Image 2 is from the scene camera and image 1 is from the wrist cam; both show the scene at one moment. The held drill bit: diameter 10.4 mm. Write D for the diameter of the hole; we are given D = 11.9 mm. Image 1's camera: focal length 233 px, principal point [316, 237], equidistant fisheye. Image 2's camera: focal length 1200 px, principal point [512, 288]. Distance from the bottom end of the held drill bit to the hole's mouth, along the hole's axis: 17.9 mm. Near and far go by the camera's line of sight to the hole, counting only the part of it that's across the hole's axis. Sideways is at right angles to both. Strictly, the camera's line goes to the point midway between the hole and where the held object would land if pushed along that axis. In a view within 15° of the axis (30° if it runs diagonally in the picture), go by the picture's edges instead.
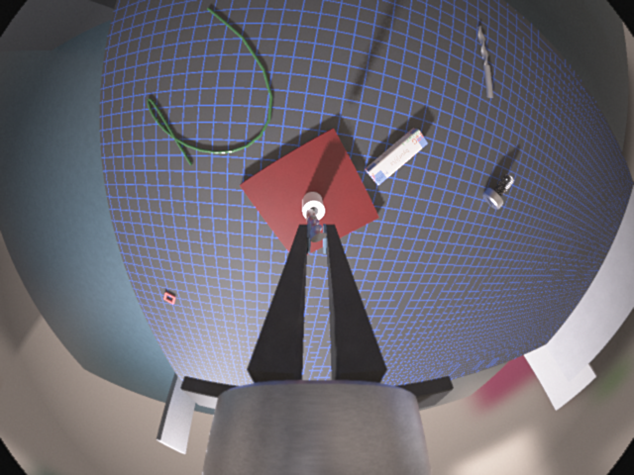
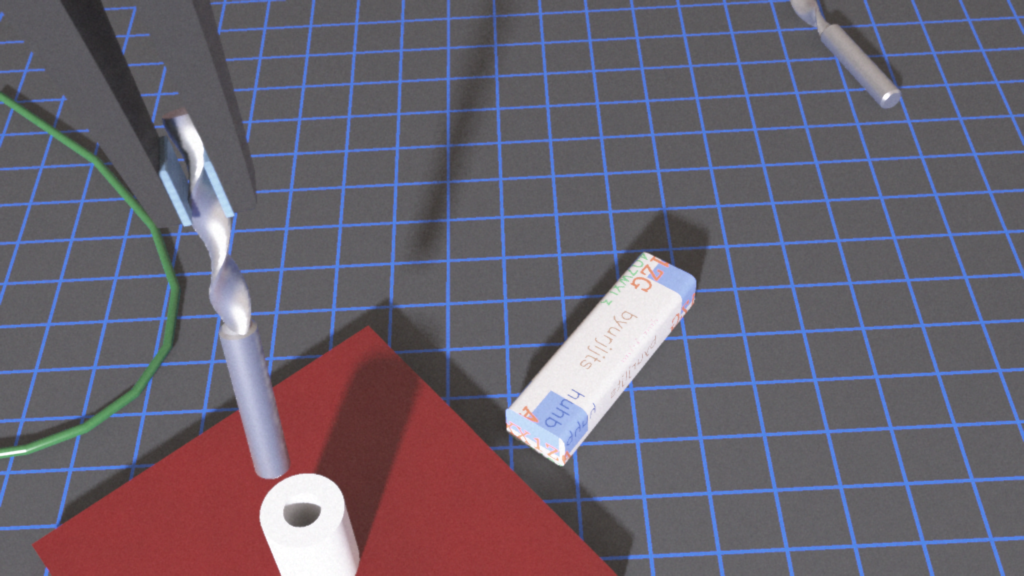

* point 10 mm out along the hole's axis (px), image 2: [296, 493]
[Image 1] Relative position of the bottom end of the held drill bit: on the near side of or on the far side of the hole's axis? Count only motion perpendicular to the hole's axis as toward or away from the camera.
near side
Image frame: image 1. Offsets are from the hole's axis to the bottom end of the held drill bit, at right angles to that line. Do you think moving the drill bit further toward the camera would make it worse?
Yes
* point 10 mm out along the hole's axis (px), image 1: [314, 214]
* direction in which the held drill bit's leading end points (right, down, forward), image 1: [-0.07, -0.23, 0.97]
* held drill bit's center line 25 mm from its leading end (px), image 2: [257, 403]
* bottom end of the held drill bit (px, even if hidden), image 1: [310, 213]
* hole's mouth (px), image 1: [313, 211]
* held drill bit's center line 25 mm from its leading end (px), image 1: [311, 216]
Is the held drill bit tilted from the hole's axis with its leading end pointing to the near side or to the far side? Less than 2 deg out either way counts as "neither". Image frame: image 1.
far side
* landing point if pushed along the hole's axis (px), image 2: [284, 499]
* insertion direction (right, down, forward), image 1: [-0.06, -0.49, 0.87]
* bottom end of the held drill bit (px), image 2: [273, 468]
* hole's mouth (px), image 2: [302, 510]
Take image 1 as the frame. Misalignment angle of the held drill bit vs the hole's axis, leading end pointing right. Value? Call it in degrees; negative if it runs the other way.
-2
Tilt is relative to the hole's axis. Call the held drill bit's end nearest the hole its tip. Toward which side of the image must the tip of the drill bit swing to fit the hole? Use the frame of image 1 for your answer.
Right
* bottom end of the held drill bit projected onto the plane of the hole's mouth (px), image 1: [309, 207]
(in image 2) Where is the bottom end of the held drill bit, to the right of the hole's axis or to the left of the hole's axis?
left
